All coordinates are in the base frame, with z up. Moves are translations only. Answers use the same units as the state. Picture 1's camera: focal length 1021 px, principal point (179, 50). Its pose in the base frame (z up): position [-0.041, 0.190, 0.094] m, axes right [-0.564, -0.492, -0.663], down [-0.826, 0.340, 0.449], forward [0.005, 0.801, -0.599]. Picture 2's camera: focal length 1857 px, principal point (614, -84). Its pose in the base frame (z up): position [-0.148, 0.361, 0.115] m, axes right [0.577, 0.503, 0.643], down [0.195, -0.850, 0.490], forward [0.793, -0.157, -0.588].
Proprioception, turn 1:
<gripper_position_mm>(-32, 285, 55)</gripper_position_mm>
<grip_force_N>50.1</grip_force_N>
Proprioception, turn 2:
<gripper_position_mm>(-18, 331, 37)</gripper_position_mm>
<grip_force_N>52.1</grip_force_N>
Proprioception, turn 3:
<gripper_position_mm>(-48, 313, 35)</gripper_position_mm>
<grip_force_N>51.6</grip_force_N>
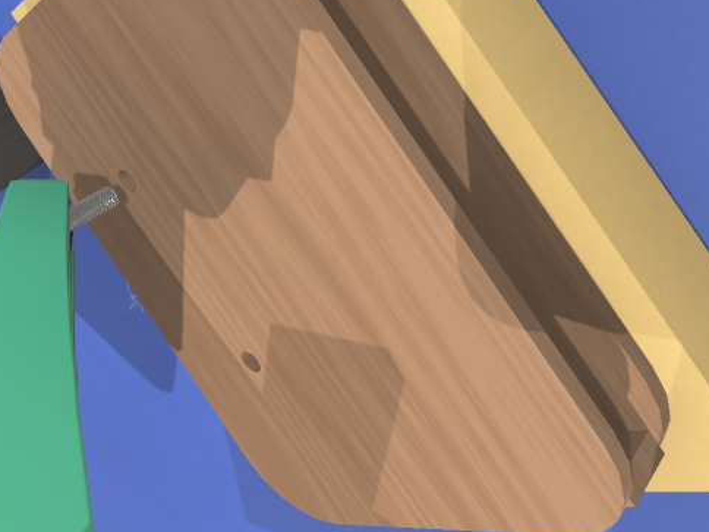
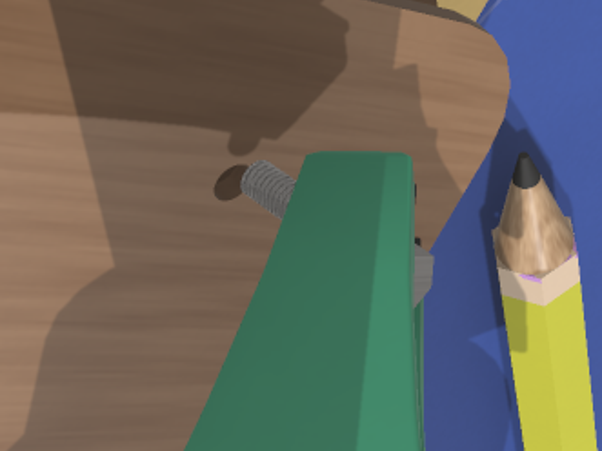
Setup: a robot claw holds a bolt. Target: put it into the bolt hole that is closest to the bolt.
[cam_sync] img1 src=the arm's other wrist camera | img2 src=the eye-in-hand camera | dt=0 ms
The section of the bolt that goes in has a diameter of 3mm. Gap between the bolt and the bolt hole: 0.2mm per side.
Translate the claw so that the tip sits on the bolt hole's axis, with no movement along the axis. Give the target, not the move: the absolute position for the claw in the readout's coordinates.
(-48, 311, 35)
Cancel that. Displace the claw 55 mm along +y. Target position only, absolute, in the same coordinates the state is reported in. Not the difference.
(-48, 368, 35)
